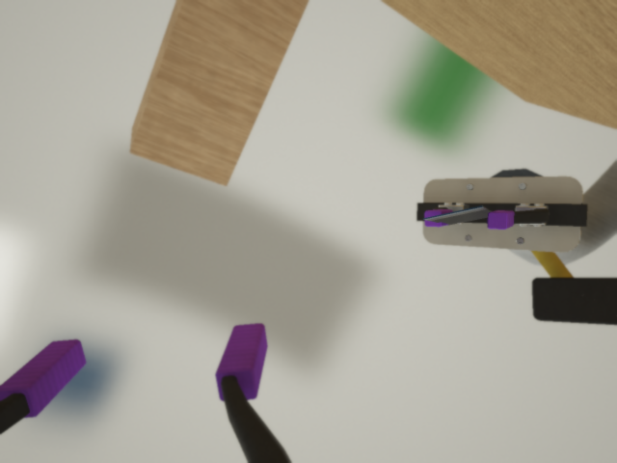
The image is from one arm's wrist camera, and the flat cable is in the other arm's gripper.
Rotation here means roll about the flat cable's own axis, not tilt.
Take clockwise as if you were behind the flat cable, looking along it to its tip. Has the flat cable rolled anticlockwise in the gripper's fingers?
no
